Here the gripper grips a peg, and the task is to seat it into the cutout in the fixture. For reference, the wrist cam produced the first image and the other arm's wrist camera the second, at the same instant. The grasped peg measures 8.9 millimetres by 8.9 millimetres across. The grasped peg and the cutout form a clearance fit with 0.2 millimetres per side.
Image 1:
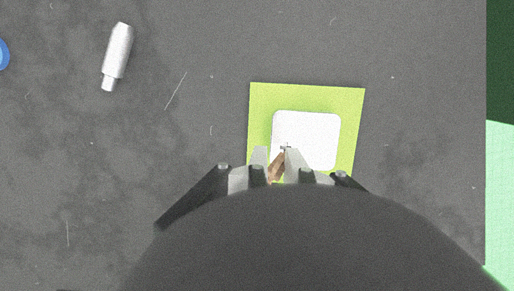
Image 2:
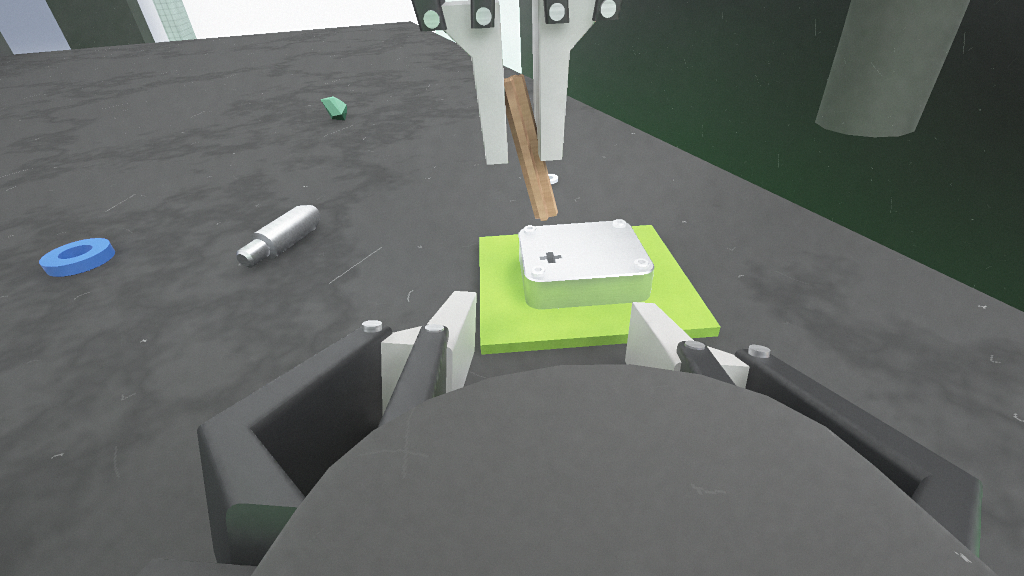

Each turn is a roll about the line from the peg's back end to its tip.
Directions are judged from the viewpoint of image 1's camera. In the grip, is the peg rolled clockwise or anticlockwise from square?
clockwise
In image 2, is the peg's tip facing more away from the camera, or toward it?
away
